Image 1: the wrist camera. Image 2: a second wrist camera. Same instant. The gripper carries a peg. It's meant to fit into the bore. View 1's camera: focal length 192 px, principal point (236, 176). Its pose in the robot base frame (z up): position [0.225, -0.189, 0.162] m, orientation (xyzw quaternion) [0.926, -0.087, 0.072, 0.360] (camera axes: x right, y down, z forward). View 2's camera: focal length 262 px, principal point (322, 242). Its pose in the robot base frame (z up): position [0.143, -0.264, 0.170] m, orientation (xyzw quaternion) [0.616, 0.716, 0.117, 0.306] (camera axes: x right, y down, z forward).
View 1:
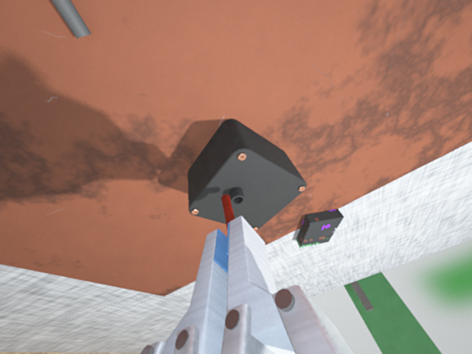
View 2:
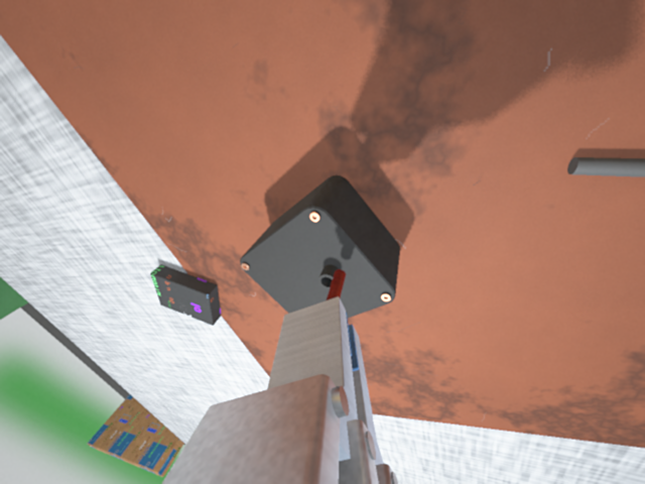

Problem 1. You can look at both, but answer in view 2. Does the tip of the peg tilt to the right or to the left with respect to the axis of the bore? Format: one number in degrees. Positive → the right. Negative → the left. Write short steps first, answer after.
Tip at (340, 273)
10 mm back along its center line: (335, 289)
If it were straight, that would be at (334, 288)
The difference has a component of 1.3 px to the right
At about 2.36 px/mm, that's 1.3 / 2.36 = 0.6 mm
Its back end leans asin(0.6 / 10) = 3° that way, so its tip points to the left
Answer: -3
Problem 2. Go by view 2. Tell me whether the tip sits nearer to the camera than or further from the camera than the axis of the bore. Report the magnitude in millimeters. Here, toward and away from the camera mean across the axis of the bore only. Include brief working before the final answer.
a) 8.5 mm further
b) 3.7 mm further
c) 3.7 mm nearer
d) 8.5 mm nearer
View 2: tip at (340, 273), bore at (327, 282)
View 1: tip at (225, 197), bore at (238, 200)
Let g be the gap along the axis, d the offset away from view 2's camera, and s the offset to the right in view 2
s ≈ 4.1 mm
In view 2 it looks -5.8 mm out along the axis: 0.72 g + 0.7 d - 0.02 s = -5.8
In view 1 it looks -7.1 mm across the axis (right is positive): 0.96 d + 0.27 s = -7.1
Solving: g = 0.4 mm, d = -8.5 mm
Answer: d
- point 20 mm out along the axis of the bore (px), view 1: (245, 226)
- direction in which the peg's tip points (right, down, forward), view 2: [0.24, -0.56, 0.80]
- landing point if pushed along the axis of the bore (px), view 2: (340, 273)
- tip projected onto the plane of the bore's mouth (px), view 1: (225, 197)
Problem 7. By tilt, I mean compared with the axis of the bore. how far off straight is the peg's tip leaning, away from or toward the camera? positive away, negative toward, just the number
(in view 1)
+3°
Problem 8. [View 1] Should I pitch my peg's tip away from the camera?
No.
